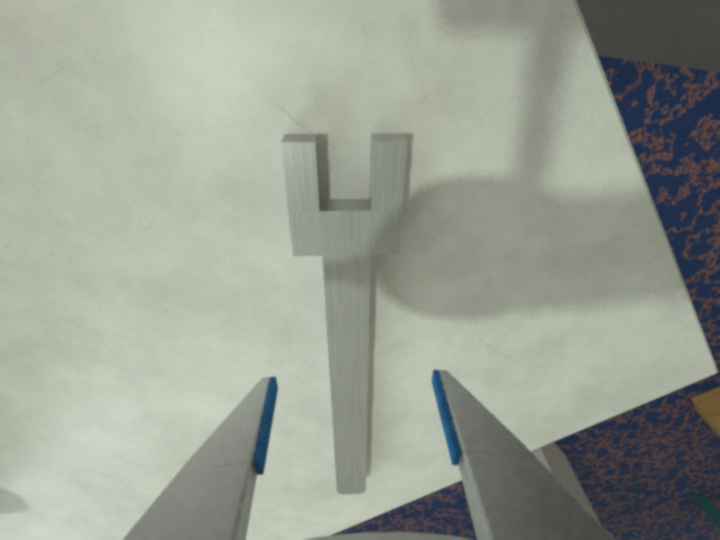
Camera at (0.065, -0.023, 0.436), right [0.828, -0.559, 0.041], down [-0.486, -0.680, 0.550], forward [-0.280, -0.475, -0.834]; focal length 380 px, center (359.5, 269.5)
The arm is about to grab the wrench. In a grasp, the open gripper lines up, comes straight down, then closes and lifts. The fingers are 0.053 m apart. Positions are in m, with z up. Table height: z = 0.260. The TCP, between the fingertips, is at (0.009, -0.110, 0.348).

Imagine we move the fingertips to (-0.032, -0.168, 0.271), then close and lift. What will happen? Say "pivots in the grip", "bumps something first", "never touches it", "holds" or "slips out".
holds
